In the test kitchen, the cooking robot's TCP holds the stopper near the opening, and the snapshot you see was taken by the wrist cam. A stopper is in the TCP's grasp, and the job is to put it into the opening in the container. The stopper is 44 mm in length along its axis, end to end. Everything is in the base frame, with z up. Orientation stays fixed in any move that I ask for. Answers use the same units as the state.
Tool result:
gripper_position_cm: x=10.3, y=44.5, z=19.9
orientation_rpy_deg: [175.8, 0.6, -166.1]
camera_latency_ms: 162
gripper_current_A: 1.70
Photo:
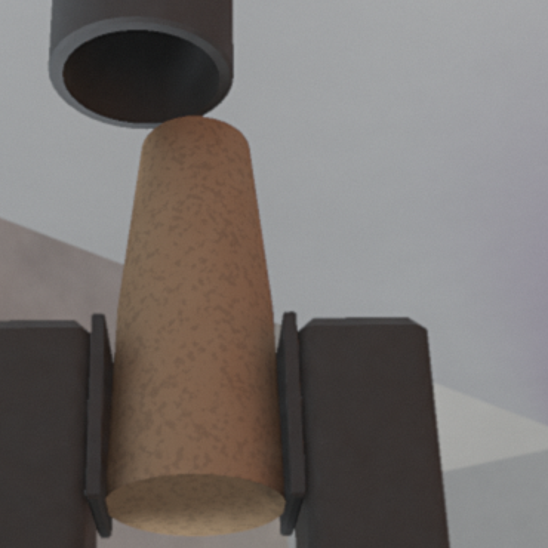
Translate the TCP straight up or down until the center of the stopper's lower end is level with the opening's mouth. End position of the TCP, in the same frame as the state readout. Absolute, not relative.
x=10.3, y=44.5, z=19.5
